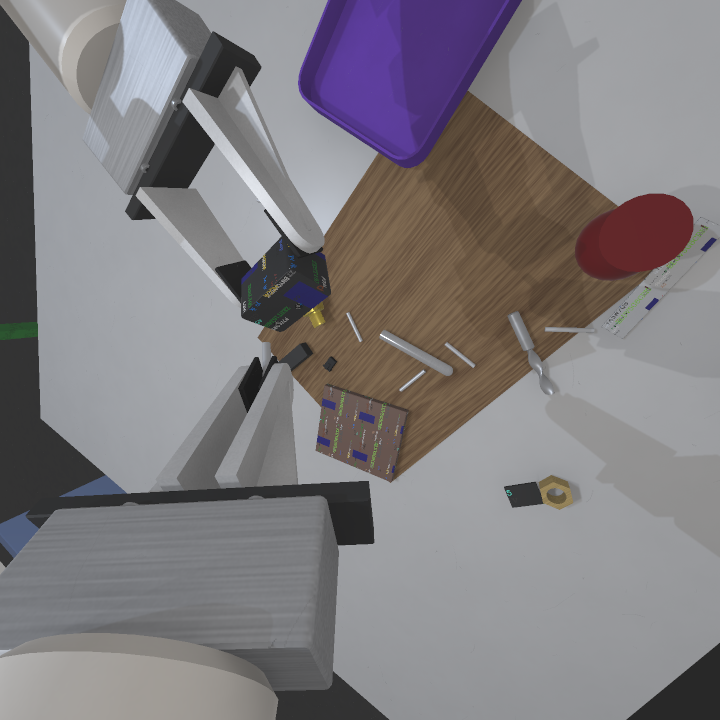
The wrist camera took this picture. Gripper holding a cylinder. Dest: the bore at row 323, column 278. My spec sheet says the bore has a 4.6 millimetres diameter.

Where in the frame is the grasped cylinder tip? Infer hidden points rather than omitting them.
(266, 344)
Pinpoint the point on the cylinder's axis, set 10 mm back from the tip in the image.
(266, 361)
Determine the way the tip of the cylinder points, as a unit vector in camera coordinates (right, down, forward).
[-0.17, -0.87, 0.46]
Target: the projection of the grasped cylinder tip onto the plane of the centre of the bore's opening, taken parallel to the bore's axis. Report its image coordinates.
(265, 329)
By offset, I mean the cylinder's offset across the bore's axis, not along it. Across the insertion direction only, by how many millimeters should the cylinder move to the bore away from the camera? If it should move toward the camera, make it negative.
-4.7 mm
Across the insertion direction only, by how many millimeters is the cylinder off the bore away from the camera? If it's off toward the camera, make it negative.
+4.7 mm
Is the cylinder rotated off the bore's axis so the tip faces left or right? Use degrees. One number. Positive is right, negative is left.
0
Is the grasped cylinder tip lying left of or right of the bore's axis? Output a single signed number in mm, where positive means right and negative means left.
-6.3
